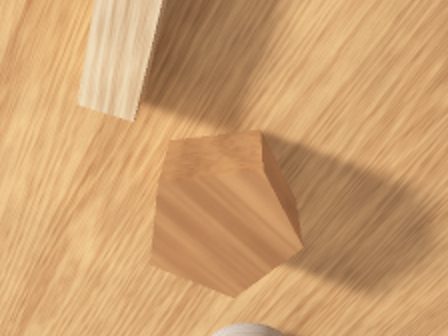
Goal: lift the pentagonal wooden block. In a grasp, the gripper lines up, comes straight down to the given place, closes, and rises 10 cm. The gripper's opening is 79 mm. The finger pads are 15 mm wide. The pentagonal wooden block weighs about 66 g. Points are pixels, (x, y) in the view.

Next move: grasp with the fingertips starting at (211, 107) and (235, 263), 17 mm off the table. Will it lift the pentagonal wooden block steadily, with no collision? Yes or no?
No
